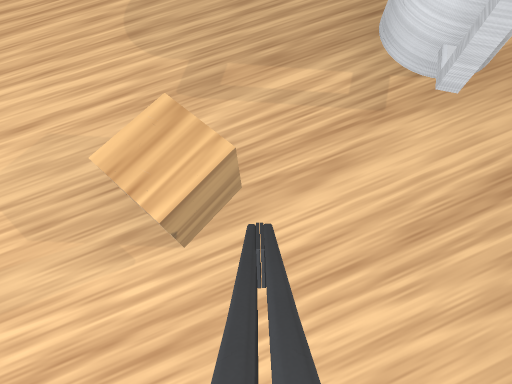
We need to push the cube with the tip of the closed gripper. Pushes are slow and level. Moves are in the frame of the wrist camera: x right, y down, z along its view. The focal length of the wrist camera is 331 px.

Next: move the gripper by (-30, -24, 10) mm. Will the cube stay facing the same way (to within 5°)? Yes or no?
Yes

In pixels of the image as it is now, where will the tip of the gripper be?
(191, 179)

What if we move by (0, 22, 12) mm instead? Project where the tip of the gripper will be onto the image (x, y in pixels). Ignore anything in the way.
(259, 285)

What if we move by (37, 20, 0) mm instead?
(351, 288)

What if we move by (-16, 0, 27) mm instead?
(226, 230)
